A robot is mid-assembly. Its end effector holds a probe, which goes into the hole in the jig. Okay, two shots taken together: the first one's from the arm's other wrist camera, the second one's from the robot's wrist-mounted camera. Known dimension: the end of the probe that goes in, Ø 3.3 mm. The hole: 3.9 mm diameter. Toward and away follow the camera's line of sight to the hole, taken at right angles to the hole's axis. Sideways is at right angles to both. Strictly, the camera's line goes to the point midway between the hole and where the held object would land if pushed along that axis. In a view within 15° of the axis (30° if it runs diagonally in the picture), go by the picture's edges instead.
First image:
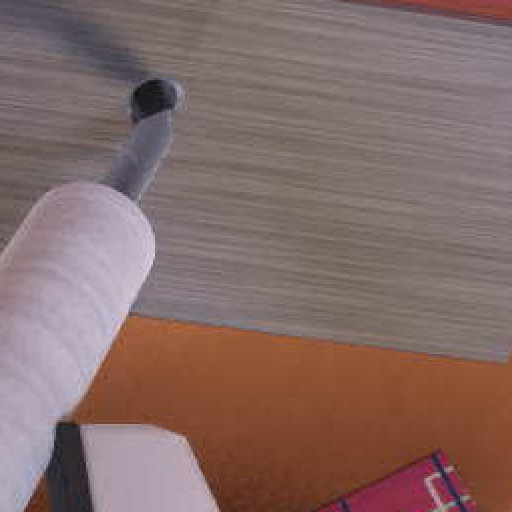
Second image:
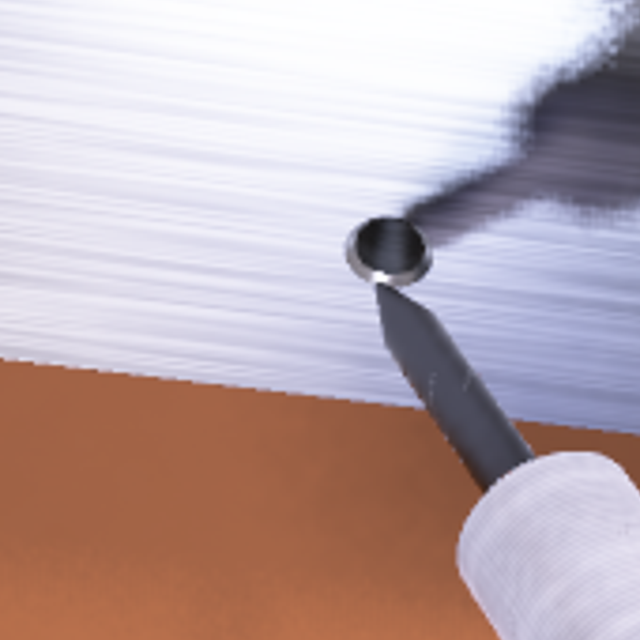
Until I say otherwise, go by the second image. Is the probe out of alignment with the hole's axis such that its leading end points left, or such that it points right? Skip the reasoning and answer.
left
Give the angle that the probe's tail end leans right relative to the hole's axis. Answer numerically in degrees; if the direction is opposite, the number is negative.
27
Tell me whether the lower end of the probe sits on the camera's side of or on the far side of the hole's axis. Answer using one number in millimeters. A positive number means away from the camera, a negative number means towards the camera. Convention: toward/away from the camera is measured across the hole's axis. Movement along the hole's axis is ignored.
0.5
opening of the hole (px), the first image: (155, 102)
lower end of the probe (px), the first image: (167, 111)
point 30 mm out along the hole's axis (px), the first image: (251, 313)
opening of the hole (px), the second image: (389, 252)
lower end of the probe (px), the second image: (377, 283)
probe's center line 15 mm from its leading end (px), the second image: (489, 445)
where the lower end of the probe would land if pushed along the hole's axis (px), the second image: (381, 258)
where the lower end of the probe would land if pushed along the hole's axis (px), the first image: (161, 98)
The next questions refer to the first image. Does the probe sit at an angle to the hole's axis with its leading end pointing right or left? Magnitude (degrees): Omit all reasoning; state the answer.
23° right
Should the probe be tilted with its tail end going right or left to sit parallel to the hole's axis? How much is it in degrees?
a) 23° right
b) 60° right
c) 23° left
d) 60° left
a
